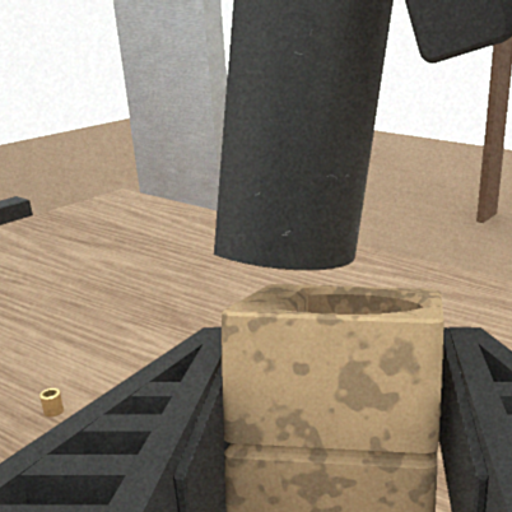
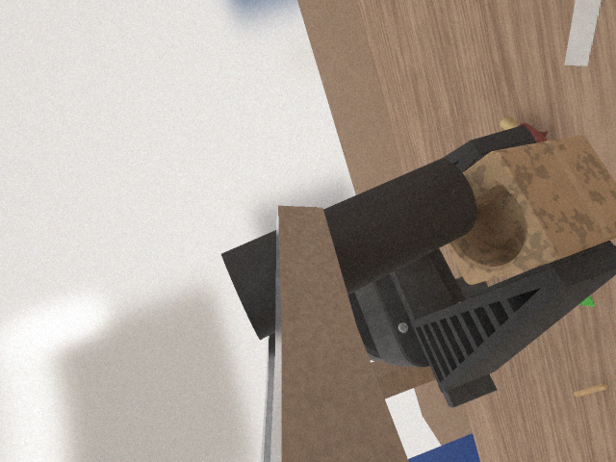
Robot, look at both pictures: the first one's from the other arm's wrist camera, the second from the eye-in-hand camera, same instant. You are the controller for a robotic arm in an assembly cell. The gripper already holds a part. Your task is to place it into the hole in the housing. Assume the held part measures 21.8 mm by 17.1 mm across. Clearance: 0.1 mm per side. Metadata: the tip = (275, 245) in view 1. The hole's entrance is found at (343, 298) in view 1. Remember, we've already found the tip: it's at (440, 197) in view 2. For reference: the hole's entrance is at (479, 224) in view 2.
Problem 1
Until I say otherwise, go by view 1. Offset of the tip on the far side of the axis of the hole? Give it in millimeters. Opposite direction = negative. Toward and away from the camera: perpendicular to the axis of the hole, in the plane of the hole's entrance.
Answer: 1.3
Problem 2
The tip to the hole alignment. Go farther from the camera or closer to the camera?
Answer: closer
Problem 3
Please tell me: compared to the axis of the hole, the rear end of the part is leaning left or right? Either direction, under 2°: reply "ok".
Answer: right
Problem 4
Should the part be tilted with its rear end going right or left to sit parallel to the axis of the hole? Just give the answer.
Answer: left
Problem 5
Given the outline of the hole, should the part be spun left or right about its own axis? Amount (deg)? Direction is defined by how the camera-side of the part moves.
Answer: left, 4°
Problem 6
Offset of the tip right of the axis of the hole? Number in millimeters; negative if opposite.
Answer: -9.2
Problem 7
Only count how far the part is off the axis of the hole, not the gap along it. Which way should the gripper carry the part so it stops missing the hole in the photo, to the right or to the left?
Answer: It should carry it to the right.
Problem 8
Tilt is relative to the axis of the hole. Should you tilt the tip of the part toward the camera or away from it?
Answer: toward
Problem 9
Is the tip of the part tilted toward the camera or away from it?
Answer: away
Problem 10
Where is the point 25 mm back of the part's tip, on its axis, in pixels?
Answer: (296, 47)
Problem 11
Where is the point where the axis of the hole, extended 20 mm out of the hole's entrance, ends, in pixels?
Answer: (345, 147)
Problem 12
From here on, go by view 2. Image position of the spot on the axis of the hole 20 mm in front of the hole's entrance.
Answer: (414, 242)
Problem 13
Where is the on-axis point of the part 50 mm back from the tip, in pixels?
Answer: (256, 283)
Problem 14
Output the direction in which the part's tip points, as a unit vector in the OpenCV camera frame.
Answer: [0.89, -0.40, 0.23]
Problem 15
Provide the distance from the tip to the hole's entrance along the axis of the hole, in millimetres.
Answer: 7.0 mm
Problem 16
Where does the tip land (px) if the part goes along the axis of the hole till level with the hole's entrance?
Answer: (461, 192)
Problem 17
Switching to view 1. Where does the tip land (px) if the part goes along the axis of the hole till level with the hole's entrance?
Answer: (275, 296)
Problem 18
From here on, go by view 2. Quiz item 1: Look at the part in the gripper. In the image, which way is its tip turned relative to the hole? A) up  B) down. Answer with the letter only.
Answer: A
